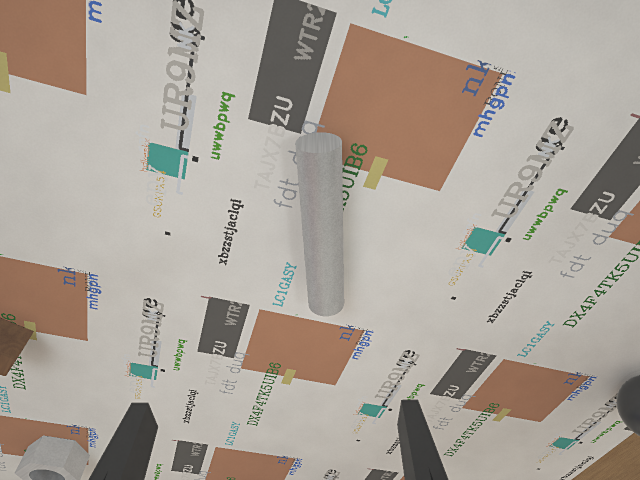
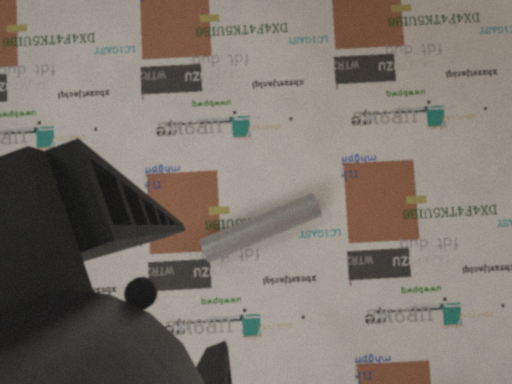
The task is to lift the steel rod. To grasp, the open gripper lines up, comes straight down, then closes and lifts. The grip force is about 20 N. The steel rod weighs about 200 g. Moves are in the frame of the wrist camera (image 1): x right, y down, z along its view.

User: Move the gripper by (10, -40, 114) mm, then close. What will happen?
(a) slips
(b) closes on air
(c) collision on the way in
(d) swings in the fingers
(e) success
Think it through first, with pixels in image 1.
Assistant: Open fingertips: (263, 235) and (377, 234)
Their height above the table: 11 mm
Way in: clear.
The fingers overlap it by 8 mm from their tips.
Width at the pads: 18 mm
Once gripped, the pads press on it about 5° from head-on.
Weight: about 200 g
Center of mass: (322, 233), 0 mm horizontally from the middle of where it's gripped
The pads can hold that.
Answer: e

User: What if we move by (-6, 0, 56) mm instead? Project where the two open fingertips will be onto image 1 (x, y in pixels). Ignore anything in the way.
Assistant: (194, 351) and (351, 350)
